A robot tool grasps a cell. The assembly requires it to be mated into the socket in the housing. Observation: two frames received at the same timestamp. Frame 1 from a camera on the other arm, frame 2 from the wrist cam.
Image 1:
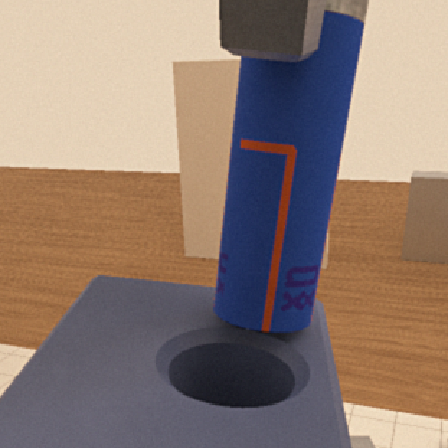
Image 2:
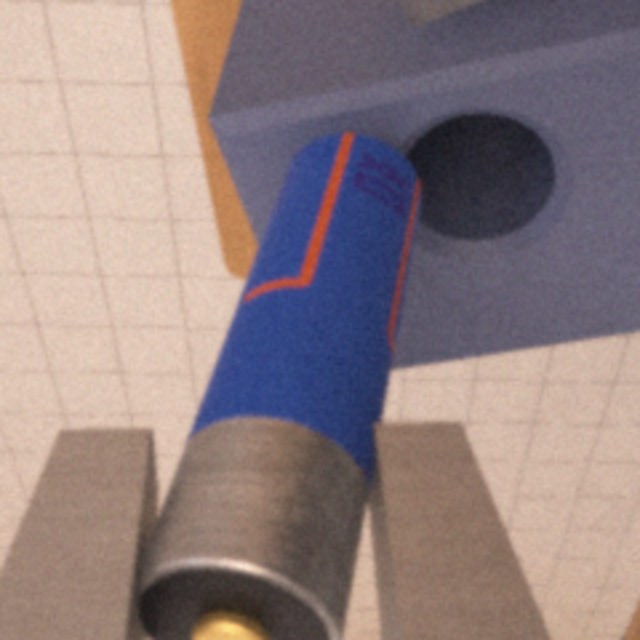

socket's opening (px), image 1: (232, 362)
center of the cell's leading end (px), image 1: (261, 316)
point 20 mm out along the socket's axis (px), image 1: (249, 204)
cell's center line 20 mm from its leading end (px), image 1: (282, 173)
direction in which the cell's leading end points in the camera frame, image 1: [-0.11, 0.93, 0.36]
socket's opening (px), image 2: (478, 188)
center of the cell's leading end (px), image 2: (353, 190)
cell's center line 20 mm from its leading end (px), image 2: (318, 320)
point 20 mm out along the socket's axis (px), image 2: (492, 318)
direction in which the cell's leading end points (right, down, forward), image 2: [0.15, -0.61, 0.78]
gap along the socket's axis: 1 mm
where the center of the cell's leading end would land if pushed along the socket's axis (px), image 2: (354, 184)
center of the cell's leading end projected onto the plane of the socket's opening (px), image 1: (261, 322)
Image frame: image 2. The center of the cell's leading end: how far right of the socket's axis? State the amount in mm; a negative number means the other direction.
-13
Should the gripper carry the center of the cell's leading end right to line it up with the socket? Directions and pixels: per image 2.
yes
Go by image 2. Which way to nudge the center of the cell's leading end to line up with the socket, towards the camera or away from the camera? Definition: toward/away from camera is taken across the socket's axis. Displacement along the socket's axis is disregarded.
away
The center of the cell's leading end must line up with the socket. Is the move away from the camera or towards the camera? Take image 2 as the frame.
away
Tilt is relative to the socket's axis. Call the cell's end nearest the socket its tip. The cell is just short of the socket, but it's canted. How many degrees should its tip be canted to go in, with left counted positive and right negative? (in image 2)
+7°
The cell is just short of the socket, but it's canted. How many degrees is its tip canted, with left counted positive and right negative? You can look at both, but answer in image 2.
-7°
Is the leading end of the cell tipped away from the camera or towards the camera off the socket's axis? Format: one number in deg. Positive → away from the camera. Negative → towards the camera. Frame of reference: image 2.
0
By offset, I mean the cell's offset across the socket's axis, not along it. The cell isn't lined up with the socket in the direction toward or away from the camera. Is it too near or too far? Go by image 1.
Too far
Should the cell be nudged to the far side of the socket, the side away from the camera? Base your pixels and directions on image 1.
No
